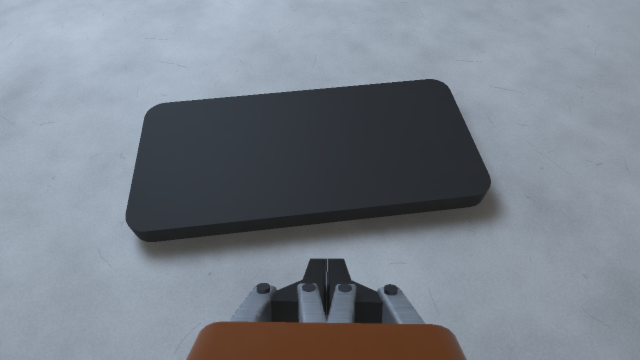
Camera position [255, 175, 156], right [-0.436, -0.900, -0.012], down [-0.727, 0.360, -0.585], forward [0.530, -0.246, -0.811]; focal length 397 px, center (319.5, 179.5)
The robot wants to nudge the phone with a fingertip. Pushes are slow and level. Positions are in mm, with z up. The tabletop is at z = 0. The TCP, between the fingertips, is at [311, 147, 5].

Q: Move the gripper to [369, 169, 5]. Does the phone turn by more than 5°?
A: Yes.

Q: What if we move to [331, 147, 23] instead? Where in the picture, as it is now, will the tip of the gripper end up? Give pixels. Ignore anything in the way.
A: [304, 211]
